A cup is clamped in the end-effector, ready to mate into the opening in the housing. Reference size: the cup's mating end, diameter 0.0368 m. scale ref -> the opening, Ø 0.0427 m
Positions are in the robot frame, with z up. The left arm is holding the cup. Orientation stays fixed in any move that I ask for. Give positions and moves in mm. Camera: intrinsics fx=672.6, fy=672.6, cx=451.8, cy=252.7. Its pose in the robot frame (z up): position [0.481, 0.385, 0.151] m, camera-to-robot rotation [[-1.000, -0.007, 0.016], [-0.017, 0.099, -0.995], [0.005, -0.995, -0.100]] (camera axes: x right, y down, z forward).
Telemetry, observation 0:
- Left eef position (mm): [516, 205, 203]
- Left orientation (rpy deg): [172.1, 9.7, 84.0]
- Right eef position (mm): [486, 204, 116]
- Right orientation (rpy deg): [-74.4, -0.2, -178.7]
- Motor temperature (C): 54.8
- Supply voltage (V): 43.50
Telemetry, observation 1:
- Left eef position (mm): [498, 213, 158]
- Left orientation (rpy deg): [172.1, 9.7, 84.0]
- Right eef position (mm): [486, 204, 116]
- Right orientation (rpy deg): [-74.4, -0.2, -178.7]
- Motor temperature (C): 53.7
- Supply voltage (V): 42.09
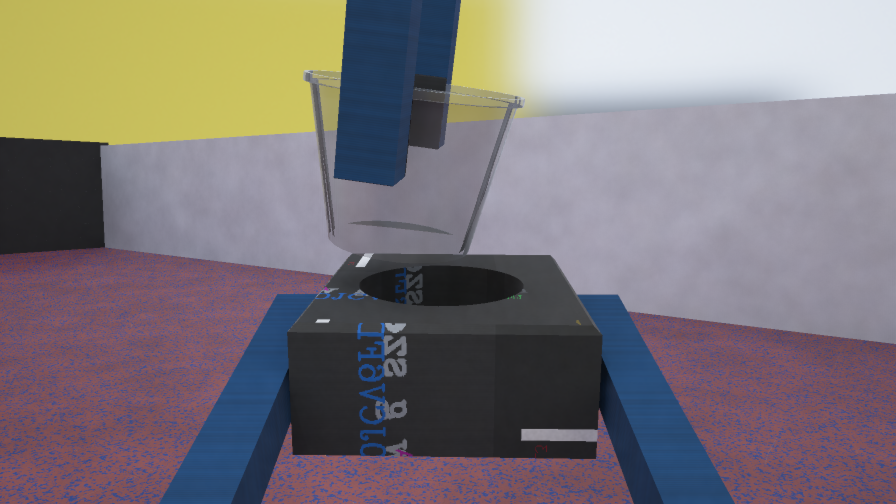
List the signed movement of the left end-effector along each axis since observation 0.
[-18, 8, -45]
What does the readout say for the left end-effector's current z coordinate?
158
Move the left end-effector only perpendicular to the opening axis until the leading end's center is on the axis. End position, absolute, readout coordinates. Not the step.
[487, 216, 158]
